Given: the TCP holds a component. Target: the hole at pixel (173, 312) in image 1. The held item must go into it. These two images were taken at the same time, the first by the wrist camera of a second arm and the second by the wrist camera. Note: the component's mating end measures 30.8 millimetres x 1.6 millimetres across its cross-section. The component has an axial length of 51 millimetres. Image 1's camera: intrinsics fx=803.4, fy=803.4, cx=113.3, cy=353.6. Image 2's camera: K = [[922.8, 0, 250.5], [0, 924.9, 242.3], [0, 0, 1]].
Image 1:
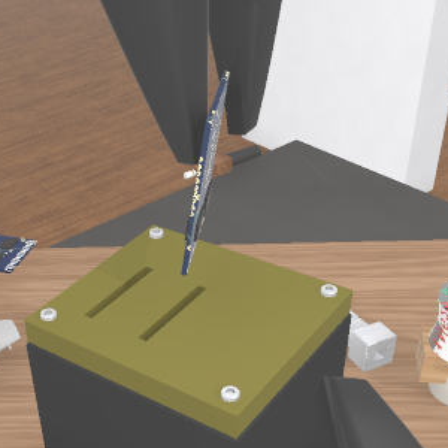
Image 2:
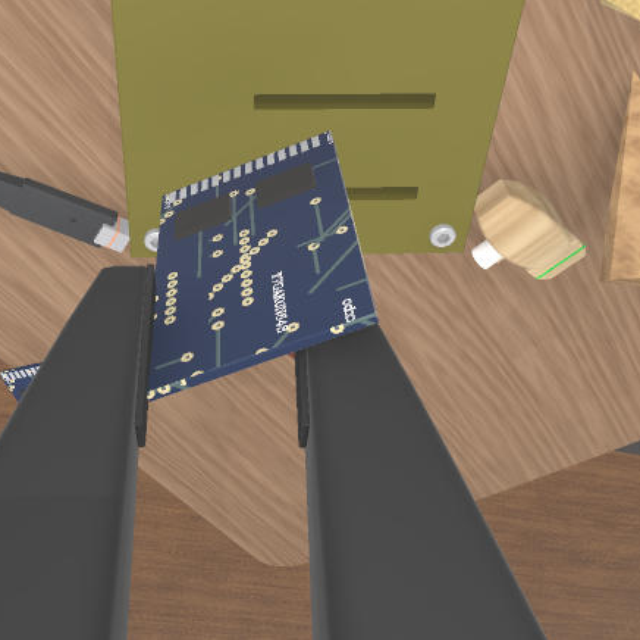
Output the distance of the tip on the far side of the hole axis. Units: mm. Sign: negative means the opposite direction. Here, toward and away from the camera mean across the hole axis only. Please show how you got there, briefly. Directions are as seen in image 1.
Image 1: tip at (192, 247), hole at (173, 312)
Image 2: tip at (246, 166), hole at (345, 101)
Let g be the gap along the axis, d the offset away from image 1's camera, and s the offset to the right in image 1
s ≈ 6.4 mm
In image 1 it looks 20.2 mm out along the axis: 0.81 g + 0.59 d - 0.01 s = 20.2
In image 2 it looks -18.6 mm across the axis (right is positive): -0.95 d - 0.32 s = -18.6
Solving: g = 12.3 mm, d = 17.4 mm
So: 17.4
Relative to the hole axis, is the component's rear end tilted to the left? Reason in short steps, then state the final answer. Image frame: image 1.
Tip at (192, 247)
50 mm back along its center line: (218, 97)
If it were straight, that would be at (190, 91)
The difference has a component of 27.2 px to the right
At about 3.69 px/mm, that's 27.2 / 3.69 = 7.4 mm
Its rear end leans asin(7.4 / 50) = 9° that way, so its tip points to the left
So: no
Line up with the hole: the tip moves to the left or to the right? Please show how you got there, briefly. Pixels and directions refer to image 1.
Tip at (192, 247), hole at (173, 312)
Gap along the axis ≈ 12.3 mm
Pushed straight in, it lands at (193, 279)
Its miss has a component of 20.3 px to the right
Scale that way ≈ 3.18 px/mm
Offset = 20.3 / 3.18 = 6.4 mm
So: left
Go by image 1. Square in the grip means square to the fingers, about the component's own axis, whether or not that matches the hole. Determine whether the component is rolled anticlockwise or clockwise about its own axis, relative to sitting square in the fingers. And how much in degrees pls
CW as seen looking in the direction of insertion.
24 deg anticlockwise
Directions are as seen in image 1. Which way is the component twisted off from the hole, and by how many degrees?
Counterclockwise, 24°
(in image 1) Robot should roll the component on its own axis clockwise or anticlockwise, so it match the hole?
clockwise
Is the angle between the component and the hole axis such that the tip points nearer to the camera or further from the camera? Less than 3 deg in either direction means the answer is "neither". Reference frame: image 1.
further
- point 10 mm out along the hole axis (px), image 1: (172, 285)
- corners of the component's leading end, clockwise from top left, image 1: (198, 220), (203, 221), (186, 276), (180, 275)
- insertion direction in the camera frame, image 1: [0.07, 0.77, 0.63]
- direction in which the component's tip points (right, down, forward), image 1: [-0.07, 0.72, 0.69]
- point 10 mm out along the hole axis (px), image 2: (352, 134)
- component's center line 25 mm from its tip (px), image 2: (251, 246)
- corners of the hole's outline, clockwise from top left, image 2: (254, 94), (436, 93), (433, 108), (253, 109)
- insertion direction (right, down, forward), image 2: [-0.05, -0.66, 0.74]
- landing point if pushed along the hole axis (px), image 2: (243, 125)
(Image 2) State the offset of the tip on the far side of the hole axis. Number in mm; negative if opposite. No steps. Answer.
1.4
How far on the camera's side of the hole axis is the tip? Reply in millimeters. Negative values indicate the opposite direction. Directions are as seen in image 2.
-1.4
